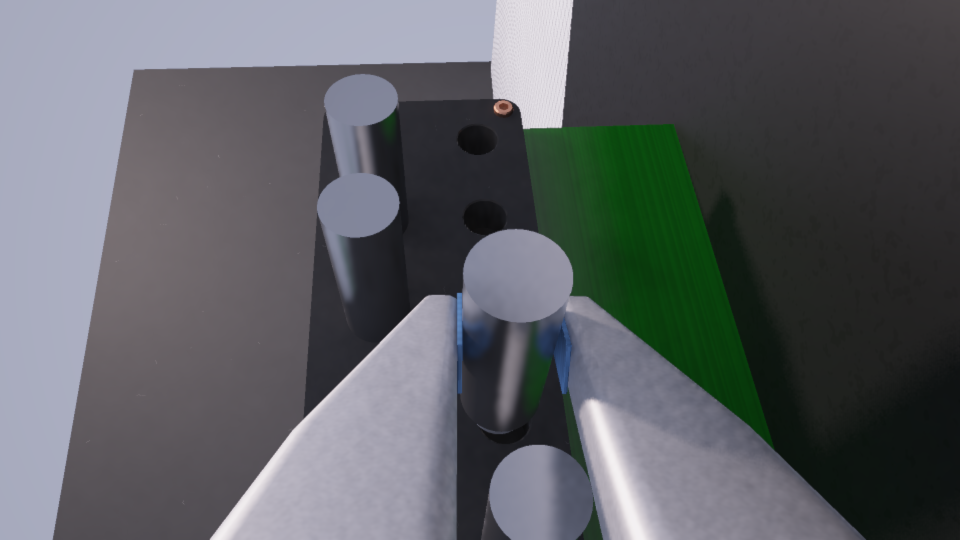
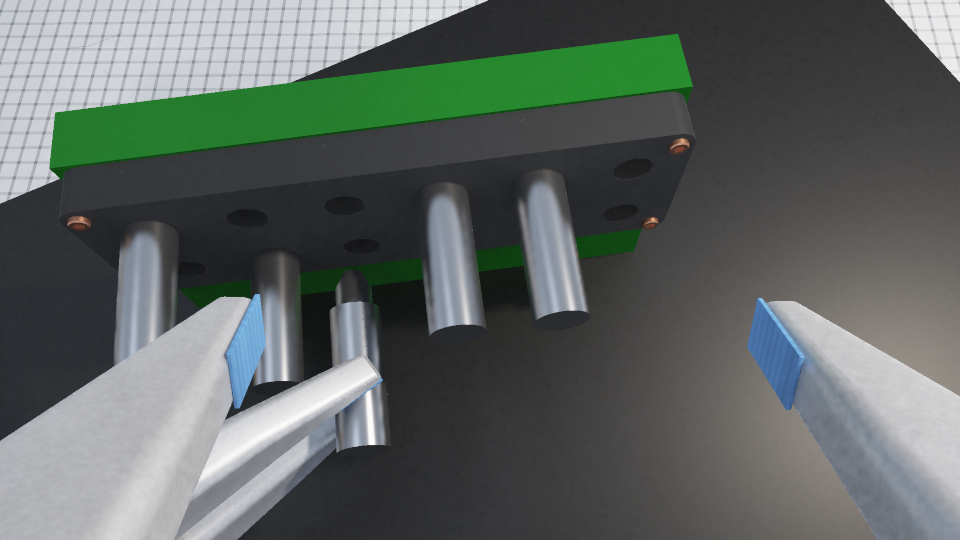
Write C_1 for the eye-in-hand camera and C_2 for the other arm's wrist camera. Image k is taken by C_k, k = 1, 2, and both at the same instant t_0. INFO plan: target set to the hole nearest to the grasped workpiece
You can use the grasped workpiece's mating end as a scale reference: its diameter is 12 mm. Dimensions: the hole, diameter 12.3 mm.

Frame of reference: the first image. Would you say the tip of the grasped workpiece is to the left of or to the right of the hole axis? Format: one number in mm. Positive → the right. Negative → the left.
-1.9
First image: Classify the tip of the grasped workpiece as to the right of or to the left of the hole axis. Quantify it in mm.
1.9 mm left
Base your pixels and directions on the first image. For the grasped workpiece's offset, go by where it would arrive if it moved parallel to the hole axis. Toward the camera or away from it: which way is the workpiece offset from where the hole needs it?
Toward
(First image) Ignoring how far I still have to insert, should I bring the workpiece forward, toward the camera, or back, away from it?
I should bring it back.
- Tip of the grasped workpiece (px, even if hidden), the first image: (496, 416)
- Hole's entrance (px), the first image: (504, 418)
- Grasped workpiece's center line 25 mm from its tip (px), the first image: (503, 369)
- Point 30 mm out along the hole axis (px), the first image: (514, 364)
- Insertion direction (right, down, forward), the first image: [-0.03, 0.54, 0.84]
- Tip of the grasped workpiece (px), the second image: (352, 273)
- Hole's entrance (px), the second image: (361, 247)
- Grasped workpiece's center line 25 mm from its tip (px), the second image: (357, 344)
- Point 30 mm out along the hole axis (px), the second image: (367, 329)
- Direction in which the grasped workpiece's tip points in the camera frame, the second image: [-0.13, -0.91, 0.39]
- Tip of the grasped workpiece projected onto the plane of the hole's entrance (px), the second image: (350, 245)
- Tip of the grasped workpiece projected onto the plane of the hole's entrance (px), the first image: (494, 432)
